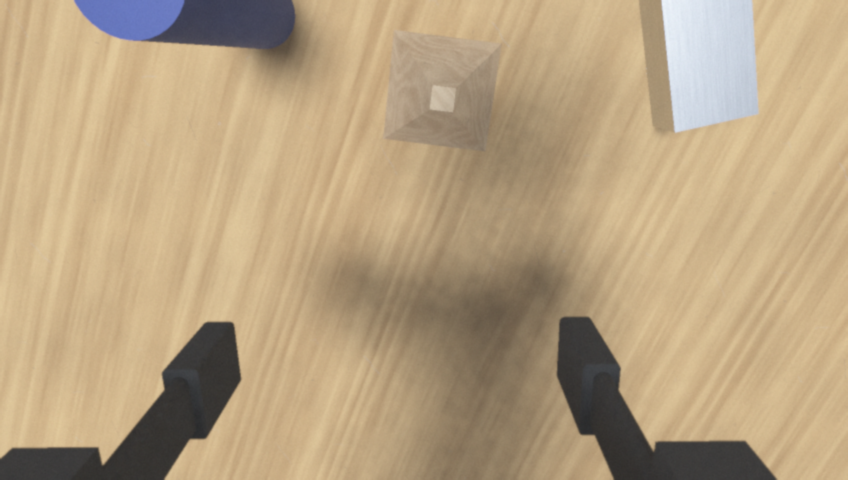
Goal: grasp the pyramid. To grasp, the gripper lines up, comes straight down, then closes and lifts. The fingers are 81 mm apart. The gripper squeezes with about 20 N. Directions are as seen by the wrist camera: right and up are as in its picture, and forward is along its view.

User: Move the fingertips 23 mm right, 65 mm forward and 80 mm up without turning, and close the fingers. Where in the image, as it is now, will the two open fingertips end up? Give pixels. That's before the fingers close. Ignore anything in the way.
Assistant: (359, 98) and (580, 94)

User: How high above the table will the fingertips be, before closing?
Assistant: 36 mm

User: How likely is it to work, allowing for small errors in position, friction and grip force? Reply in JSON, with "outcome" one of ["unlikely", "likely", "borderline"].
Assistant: {"outcome": "likely"}
